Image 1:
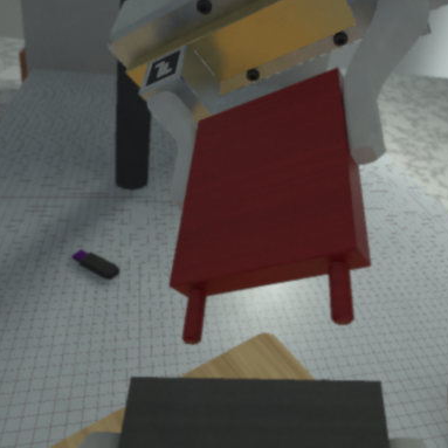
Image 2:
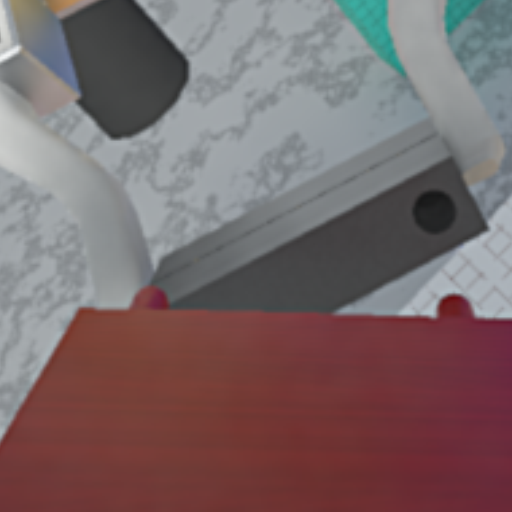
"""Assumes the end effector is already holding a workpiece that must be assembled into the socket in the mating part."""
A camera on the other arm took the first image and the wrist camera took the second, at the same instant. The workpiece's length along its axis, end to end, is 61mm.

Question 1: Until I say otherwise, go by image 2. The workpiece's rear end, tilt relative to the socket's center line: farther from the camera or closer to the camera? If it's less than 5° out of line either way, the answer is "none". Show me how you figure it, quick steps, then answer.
If it were straight, the workpiece would be seen about 20° from end-on
It's seen about 22° from end-on
Its rear end leans 22 - 20 = 2° farther from the camera, so its tip points closer to the camera
=> none

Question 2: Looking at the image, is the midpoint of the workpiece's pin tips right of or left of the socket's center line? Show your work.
Tip at (302, 306), socket at (310, 277)
Gap along the axis ≈ 8.6 mm
Pushed straight in, it lands at (303, 277)
Its miss has a component of 7.6 px left
Scale that way ≈ 8.74 px/mm
Offset = 7.6 / 8.74 = 0.9 mm
=> Left

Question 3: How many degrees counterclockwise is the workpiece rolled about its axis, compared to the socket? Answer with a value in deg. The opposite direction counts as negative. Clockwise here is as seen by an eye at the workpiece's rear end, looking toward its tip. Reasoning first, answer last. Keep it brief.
Across its tip, its midline runs from (133, 302) to (472, 310)
Matched to the socket, that would run from (152, 383) to (452, 228)
So it's rolled about 28° clockwise
=> -28

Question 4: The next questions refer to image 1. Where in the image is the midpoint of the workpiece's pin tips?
(260, 333)

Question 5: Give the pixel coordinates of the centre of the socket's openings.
(255, 384)

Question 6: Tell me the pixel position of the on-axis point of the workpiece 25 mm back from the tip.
(265, 218)

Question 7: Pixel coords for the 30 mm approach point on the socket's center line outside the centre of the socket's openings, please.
(258, 231)

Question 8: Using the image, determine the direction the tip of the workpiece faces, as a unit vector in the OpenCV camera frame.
[-0.05, 0.78, -0.62]

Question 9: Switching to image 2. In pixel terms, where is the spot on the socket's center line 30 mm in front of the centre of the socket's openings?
(308, 401)

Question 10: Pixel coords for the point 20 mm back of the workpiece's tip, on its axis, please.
(296, 402)

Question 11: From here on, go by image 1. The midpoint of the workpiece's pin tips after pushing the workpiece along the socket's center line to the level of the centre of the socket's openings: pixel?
(260, 384)

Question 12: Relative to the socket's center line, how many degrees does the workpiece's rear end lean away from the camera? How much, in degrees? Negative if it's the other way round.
1

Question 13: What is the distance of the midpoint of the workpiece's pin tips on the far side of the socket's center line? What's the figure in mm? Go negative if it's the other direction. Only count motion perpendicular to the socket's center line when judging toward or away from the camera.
-0.4

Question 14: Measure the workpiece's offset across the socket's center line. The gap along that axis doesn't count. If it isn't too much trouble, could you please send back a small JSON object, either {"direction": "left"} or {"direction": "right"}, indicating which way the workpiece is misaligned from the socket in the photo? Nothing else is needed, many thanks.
{"direction": "right"}
